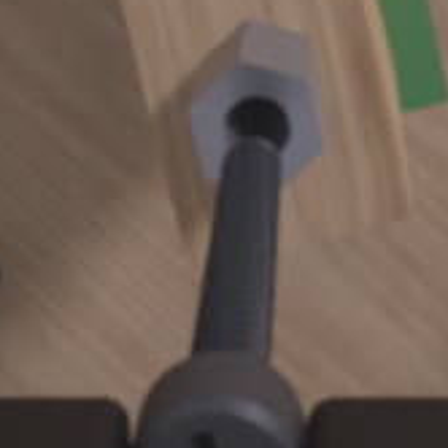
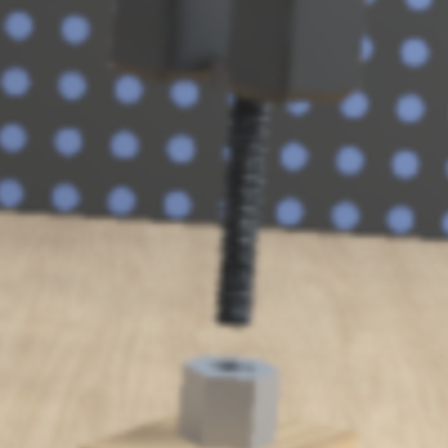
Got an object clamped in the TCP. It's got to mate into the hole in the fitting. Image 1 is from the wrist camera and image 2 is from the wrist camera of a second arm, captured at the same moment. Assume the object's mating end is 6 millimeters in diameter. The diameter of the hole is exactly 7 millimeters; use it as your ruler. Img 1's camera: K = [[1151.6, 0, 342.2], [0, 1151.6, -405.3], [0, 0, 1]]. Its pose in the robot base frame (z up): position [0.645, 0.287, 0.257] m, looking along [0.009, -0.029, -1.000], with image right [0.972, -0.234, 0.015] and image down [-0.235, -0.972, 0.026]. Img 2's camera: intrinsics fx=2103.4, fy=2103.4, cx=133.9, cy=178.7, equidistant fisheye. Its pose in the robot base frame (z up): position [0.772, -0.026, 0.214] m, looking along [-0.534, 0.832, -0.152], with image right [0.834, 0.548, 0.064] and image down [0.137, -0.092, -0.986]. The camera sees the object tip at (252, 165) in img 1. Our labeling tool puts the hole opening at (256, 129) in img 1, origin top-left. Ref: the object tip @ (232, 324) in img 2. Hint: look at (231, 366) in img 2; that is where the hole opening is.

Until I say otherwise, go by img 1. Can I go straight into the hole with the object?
Yes. It's lined up and straight, so guide it straight in.
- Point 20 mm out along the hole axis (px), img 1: (242, 245)
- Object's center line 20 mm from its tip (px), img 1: (237, 298)
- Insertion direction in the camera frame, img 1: [-0.02, -0.03, 1.00]
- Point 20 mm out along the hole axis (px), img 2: (241, 231)
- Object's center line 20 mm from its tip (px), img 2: (243, 187)
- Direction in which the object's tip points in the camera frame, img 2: [-0.07, 0.99, 0.15]
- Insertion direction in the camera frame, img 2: [-0.06, 0.99, 0.15]
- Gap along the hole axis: 6.4 mm
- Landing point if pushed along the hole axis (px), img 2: (229, 366)
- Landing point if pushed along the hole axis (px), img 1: (256, 133)
